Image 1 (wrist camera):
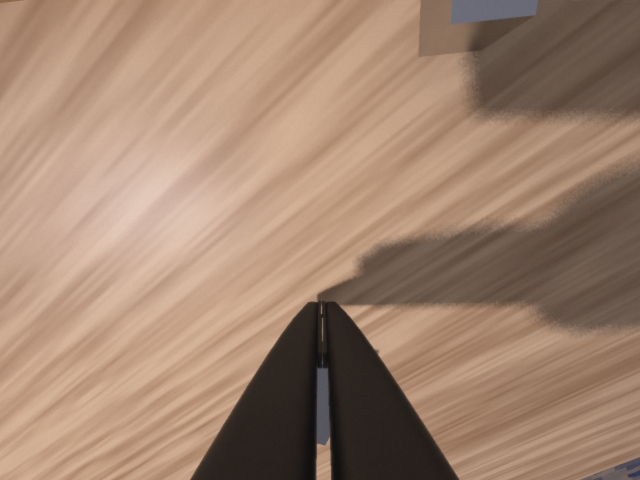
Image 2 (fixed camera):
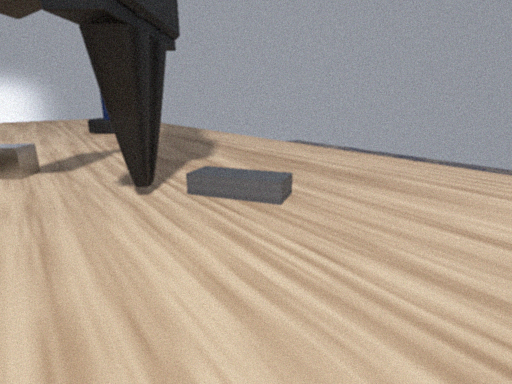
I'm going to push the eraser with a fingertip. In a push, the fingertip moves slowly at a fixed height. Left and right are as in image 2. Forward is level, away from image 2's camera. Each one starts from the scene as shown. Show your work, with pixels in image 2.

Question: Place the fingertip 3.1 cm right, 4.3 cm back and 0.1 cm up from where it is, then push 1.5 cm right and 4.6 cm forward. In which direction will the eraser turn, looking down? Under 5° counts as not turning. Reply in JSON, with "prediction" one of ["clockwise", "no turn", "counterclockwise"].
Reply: Center of mass: (239, 183)
Path: (182, 209) to (228, 182)
Looking along the push, its line passes 0.7 cm left of the center of mass.
Pushing on the left turns it clockwise.
Answer: {"prediction": "clockwise"}

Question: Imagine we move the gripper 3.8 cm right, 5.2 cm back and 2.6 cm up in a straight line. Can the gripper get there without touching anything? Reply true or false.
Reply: Path of the gripper's tip: (145, 185) to (193, 154)
Height above the table: 0.5 cm to 3.1 cm
Nothing is in the way.
Answer: true

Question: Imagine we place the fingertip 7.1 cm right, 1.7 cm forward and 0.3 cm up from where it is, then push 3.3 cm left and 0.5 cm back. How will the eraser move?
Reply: Center of mass: (239, 183)
Path: (271, 172) to (215, 174)
Looking along the push, its line passes 1.5 cm right of the center of mass.
Pushing on the right turns it counterclockwise.
Answer: It slides, and turns counterclockwise by about 15° (seen from above).

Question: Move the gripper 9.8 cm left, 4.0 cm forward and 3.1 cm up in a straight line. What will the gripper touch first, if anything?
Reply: Path of the gripper's tip: (145, 185) to (8, 123)
Height above the table: 0.5 cm to 3.5 cm
Nothing is in the way.
Answer: Nothing

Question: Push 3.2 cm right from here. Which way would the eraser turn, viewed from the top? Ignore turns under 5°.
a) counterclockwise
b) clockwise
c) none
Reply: Center of mass: (239, 183)
Path: (145, 185) to (203, 185)
The line of the push goes through the center of mass.
That leaves almost no lever to turn it.
Answer: c

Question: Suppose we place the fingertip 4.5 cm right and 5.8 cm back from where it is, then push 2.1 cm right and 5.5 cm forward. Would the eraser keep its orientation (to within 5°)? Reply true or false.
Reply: Center of mass: (239, 183)
Path: (212, 225) to (264, 185)
Looking along the push, its line passes 1.4 cm right of the center of mass.
Pushing on the right turns it counterclockwise.
Answer: false

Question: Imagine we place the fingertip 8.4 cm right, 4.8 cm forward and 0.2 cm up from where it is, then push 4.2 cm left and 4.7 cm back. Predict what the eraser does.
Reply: Center of mass: (239, 183)
Path: (288, 164) to (221, 182)
Looking along the push, its line passes 0.8 cm right of the center of mass.
Pushing on the right turns it counterclockwise.
Answer: It slides, and turns counterclockwise by about 35° (seen from above).

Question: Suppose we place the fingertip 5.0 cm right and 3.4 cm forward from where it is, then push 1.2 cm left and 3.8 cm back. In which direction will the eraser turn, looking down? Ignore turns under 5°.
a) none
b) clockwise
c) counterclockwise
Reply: Center of mass: (239, 183)
Path: (238, 170) to (211, 186)
Looking along the push, its line passes 1.3 cm right of the center of mass.
Pushing on the right turns it counterclockwise.
Answer: c
